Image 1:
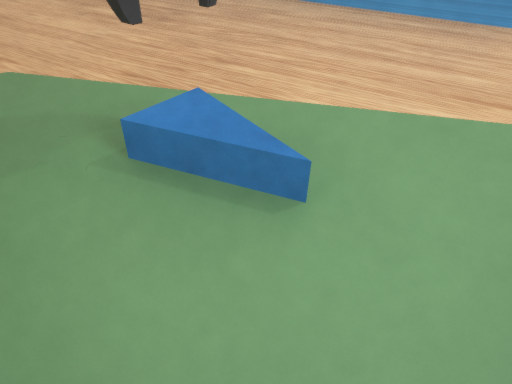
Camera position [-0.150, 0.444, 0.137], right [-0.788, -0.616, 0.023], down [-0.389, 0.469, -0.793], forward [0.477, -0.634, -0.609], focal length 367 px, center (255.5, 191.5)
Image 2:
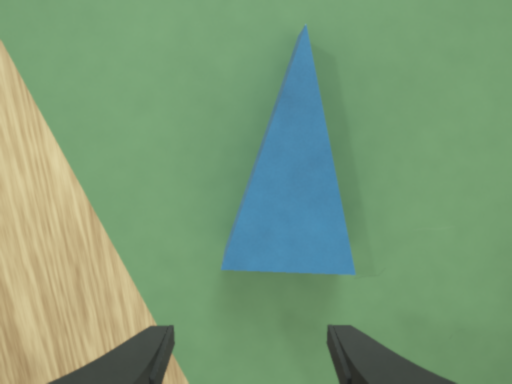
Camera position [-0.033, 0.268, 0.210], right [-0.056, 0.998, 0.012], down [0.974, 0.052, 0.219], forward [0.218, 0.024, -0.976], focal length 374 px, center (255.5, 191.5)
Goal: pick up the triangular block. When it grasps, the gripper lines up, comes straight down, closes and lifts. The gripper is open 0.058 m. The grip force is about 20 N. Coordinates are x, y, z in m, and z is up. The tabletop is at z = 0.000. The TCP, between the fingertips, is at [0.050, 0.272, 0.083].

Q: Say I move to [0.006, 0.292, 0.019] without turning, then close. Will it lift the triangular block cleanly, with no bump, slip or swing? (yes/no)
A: yes

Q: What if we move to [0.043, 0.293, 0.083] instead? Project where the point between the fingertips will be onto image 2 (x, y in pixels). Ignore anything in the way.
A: [308, 317]

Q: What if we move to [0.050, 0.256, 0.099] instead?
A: [204, 360]

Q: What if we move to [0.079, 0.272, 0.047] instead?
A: [247, 343]

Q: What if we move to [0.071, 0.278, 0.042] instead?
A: [261, 322]
